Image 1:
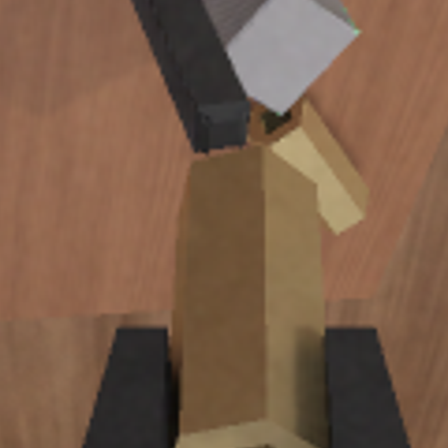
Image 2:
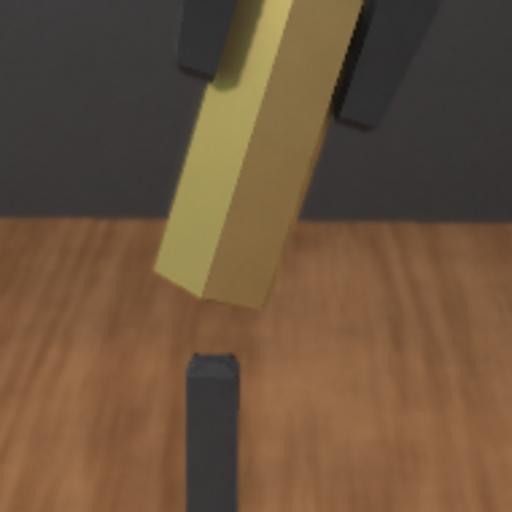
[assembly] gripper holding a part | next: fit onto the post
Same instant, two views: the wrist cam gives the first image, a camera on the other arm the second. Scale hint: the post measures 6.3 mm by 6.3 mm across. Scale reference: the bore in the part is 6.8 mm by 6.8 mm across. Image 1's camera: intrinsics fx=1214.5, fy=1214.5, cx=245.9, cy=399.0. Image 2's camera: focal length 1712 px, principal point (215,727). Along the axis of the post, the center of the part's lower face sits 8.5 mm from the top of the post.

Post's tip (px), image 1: (224,134)
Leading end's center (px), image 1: (246,199)
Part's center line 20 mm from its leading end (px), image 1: (246,337)
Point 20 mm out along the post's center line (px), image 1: (280,260)
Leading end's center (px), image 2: (213,284)
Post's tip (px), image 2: (212,358)
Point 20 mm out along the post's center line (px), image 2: (213,190)
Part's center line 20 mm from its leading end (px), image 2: (264,119)
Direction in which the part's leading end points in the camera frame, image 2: [-0.30, 0.82, 0.49]
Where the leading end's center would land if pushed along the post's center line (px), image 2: (213,353)
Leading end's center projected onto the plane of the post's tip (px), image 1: (224,148)

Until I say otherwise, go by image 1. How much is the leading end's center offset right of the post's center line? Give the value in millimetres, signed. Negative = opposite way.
-1

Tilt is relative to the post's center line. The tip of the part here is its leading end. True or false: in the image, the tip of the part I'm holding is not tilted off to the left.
True

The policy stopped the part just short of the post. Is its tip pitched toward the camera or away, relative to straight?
Its tip is pitched away from the camera.

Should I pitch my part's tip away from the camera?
No.

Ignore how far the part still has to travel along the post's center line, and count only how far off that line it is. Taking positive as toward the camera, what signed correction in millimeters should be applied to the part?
+2 mm

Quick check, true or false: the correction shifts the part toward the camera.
True

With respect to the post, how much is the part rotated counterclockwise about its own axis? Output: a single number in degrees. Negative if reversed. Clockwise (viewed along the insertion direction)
21

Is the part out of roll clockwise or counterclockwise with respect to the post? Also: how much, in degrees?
Counterclockwise, 21°
